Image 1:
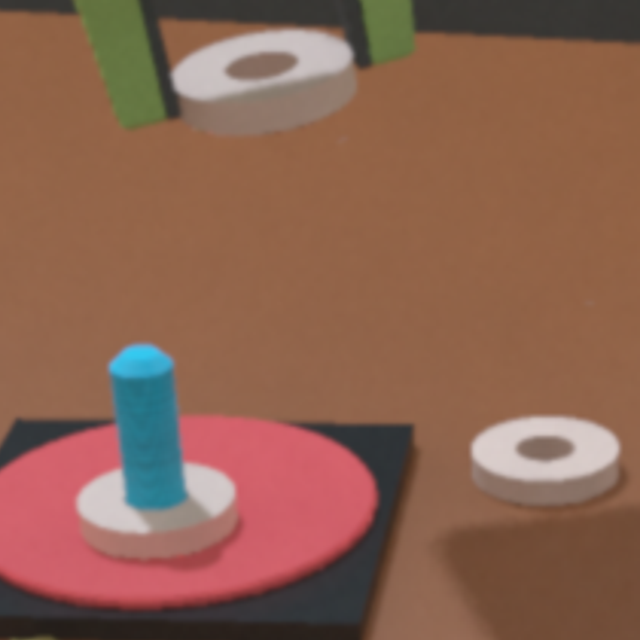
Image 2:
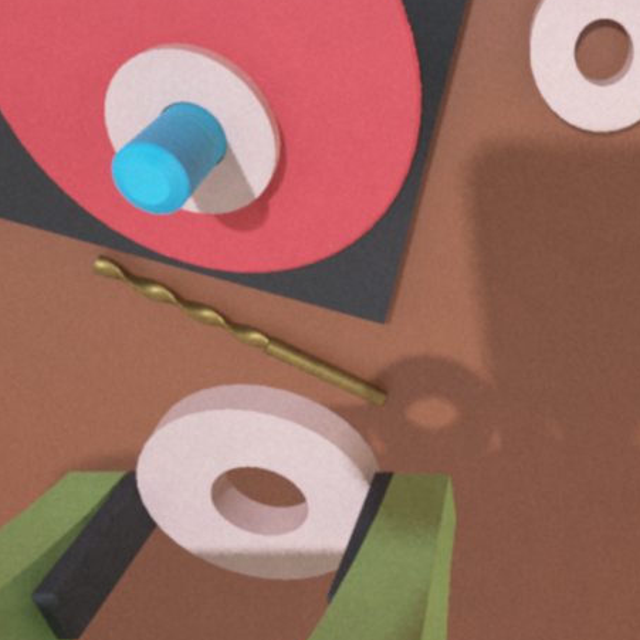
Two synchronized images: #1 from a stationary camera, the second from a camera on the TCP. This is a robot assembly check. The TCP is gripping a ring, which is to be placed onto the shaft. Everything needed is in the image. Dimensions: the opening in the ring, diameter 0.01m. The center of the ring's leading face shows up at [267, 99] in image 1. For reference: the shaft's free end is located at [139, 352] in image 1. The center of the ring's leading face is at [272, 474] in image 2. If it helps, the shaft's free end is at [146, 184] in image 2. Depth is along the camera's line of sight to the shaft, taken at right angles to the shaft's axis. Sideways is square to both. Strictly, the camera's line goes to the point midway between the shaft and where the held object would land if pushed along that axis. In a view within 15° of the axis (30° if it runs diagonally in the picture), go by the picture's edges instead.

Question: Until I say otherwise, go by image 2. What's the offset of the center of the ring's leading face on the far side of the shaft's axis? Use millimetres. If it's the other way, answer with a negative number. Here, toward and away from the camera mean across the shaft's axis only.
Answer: 3.5
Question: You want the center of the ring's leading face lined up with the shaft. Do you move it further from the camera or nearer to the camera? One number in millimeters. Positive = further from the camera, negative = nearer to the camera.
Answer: -3.5
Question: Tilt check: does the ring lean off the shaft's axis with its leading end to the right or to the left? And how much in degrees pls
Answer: right, 3°
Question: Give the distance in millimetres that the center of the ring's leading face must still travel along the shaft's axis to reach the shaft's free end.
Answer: 41.1 mm
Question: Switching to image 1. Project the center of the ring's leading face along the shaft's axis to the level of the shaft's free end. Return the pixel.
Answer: [289, 386]
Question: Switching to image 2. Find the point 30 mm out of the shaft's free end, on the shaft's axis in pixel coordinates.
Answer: [59, 275]
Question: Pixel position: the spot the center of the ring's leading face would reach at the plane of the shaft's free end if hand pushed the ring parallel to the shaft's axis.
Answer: [321, 311]
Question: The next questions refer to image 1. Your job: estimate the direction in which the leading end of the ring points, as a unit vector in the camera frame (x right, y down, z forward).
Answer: [0.11, 0.77, 0.63]
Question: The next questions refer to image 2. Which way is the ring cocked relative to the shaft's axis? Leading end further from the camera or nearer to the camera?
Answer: nearer
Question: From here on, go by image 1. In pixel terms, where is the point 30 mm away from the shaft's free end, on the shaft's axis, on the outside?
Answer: [116, 152]
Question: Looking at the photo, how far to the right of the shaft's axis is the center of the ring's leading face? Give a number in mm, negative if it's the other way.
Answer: 21.2
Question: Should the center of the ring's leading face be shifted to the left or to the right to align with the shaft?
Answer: left
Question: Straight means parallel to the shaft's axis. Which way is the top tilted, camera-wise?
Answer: Toward the camera.
